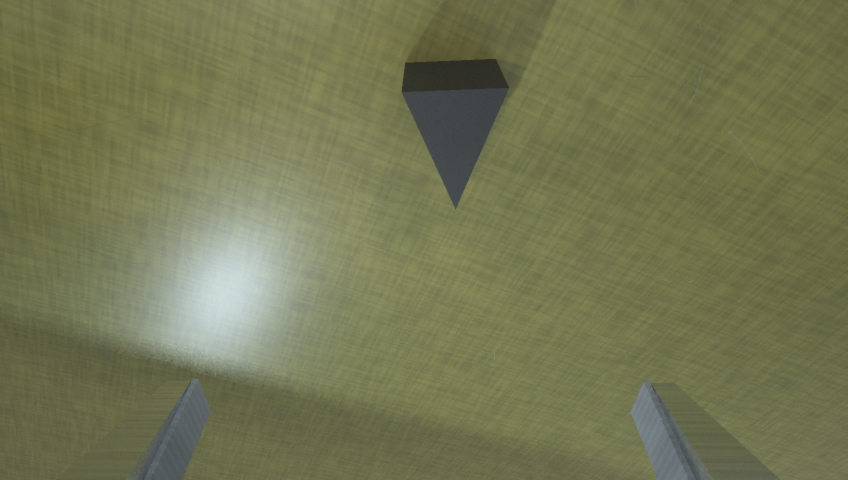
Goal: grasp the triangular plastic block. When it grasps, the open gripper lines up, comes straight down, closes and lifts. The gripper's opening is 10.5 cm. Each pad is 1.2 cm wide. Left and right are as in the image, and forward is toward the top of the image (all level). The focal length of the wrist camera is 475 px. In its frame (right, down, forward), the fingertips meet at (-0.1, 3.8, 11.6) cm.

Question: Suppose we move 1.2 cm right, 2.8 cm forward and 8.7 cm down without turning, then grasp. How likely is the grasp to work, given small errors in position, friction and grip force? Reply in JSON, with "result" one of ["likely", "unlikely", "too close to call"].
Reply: {"result": "unlikely"}
